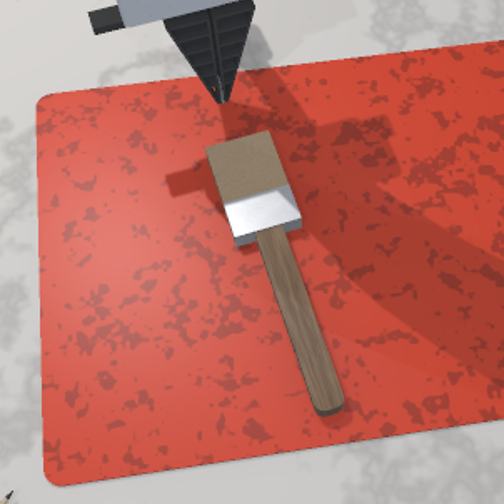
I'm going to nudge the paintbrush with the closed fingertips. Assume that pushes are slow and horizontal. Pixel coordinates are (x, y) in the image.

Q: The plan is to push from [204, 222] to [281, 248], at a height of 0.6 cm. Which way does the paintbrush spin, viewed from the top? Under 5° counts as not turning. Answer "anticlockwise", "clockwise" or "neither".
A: neither
